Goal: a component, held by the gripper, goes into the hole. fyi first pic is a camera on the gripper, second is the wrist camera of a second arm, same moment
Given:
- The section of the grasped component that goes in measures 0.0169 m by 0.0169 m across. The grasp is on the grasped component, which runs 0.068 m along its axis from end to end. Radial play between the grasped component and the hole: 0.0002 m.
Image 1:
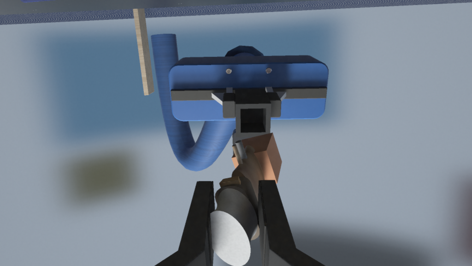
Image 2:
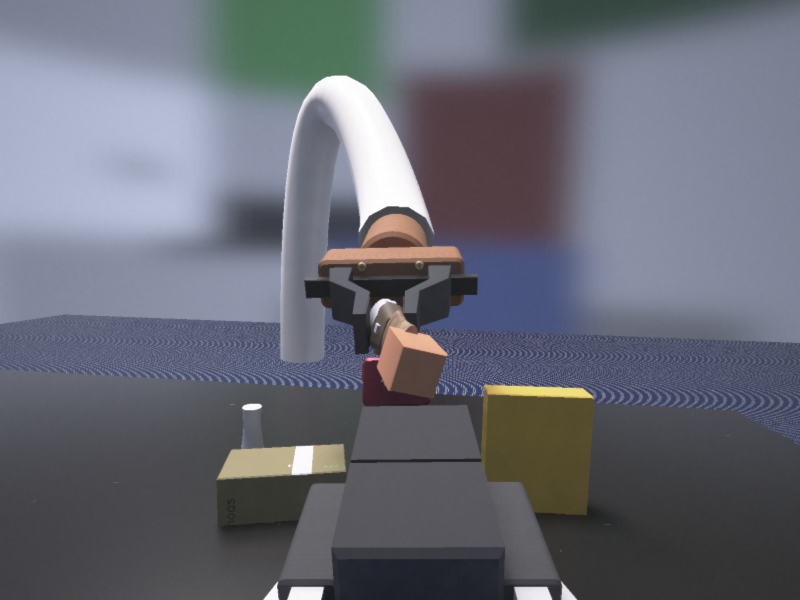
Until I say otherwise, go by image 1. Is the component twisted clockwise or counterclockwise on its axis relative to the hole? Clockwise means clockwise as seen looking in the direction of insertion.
counterclockwise
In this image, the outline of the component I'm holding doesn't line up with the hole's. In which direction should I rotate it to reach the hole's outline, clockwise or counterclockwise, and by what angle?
Clockwise, 19°.
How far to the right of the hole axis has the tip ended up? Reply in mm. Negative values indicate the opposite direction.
+1.8
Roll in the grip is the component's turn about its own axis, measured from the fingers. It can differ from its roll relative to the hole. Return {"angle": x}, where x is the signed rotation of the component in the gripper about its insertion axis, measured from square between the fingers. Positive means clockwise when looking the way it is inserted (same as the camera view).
{"angle": -19}
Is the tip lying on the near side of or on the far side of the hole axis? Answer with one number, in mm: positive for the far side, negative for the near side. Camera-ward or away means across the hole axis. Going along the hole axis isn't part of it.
-0.5
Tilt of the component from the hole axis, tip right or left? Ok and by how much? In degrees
14° right
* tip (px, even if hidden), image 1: (262, 150)
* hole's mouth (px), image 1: (253, 120)
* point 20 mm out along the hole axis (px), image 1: (255, 131)
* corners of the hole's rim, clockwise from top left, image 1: (240, 108), (266, 108), (265, 132), (240, 132)
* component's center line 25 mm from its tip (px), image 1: (253, 173)
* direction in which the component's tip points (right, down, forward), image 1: [0.24, -0.36, 0.90]
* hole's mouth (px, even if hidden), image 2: (415, 452)
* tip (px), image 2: (418, 373)
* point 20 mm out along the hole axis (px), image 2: (414, 410)
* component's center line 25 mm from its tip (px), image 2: (401, 349)
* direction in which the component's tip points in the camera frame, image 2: [0.23, 0.22, -0.95]
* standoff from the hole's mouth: 48.3 mm
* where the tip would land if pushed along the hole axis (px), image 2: (422, 455)
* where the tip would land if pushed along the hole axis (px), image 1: (255, 119)
